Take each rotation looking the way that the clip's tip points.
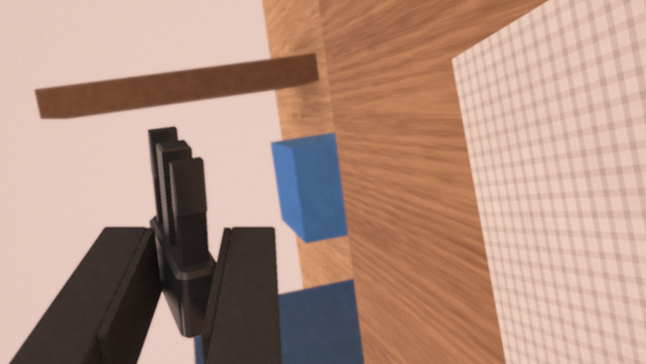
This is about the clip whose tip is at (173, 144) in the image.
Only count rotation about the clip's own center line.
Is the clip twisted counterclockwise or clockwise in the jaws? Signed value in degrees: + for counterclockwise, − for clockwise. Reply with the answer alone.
-25
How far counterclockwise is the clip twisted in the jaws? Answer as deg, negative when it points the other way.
-25
